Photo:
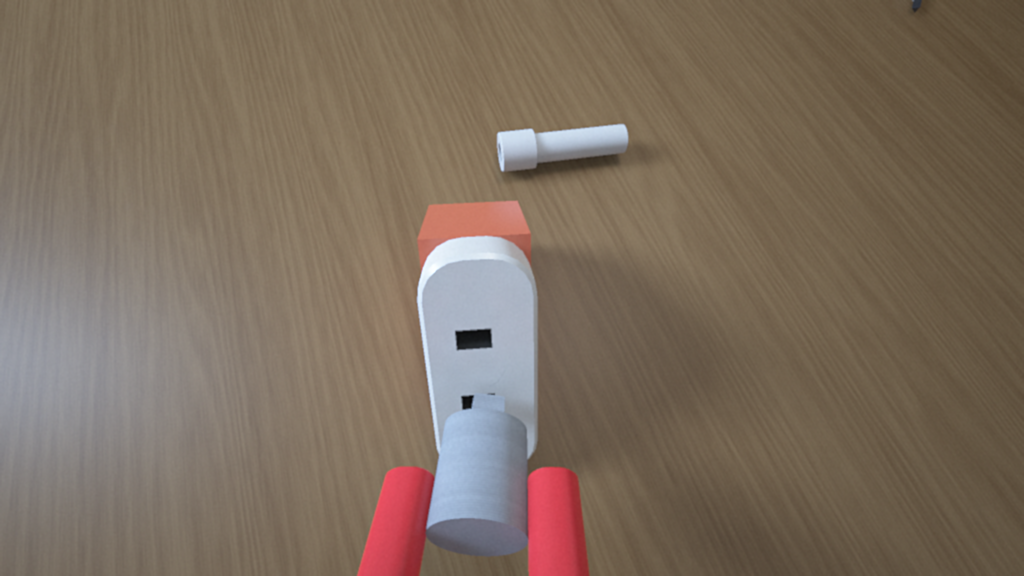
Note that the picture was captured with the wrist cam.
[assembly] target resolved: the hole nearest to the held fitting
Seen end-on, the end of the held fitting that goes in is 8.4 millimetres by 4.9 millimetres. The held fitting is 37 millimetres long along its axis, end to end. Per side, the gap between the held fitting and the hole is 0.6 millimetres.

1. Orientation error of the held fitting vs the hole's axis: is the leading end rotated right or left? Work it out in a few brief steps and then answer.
Leading end at [488, 400]
30 mm back along its center line: [479, 506]
If it were straight, that would be at [493, 492]
The difference has a component of 14.7 px left
At about 4.62 px/mm, that's 14.7 / 4.62 = 3.2 mm
Its tail end leans asin(3.2 / 30) = 6° that way, so its leading end points right
Answer: right

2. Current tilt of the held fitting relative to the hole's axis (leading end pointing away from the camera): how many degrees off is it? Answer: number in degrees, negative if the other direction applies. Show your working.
Leading end at [488, 400]
30 mm back along its center line: [479, 506]
If it were straight, that would be at [493, 492]
The difference has a component of 15.1 px away from the camera
At about 3.22 px/mm, that's 15.1 / 3.22 = 4.7 mm
Its tail end leans asin(4.7 / 30) = 9° that way, so its leading end points toward the camera
Answer: -9

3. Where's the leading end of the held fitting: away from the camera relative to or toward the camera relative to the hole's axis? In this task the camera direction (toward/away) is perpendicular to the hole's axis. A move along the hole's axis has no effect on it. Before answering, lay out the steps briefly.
Leading end at [488, 400], hole at [478, 403]
Gap along the axis ≈ 2.1 mm
Pushed straight in, it lands at [488, 395]
Its miss has a component of 7.1 px toward the camera
Scale that way ≈ 2.82 px/mm
Offset = 7.1 / 2.82 = 2.5 mm
Answer: toward

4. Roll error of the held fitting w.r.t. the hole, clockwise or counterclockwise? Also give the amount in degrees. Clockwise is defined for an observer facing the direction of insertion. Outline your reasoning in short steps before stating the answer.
Across its leading end, its midline runs from [474, 398] to [502, 402]
Matched to the hole, that would run from [474, 400] to [502, 400]
So it's rolled about 11° clockwise
Answer: 11° clockwise

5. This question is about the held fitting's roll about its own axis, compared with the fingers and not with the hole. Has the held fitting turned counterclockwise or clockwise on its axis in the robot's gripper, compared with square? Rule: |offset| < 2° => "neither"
clockwise

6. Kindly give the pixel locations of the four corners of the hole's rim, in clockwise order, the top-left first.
[461, 395], [494, 393], [495, 410], [462, 412]

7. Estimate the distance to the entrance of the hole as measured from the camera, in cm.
12.8 cm

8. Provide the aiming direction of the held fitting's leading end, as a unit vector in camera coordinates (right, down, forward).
[0.02, -0.56, 0.83]

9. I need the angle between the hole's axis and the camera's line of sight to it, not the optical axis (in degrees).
40

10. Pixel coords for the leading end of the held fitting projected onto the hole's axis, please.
[478, 408]
